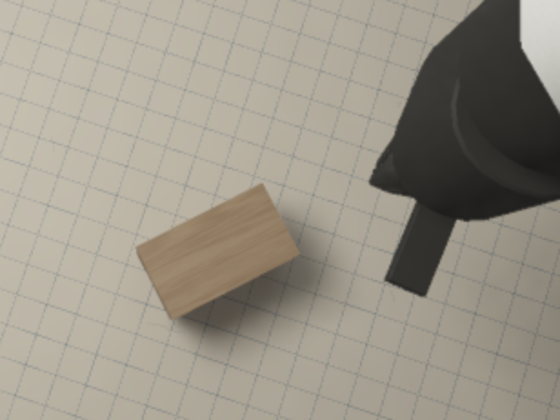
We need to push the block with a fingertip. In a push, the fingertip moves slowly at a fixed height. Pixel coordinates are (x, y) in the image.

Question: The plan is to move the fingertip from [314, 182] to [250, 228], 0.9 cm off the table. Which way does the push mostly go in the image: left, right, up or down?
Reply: left

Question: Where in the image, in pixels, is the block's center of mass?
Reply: [213, 254]

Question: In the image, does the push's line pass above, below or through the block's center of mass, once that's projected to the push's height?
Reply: Through it

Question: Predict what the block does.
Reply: It slides along with almost no turn.
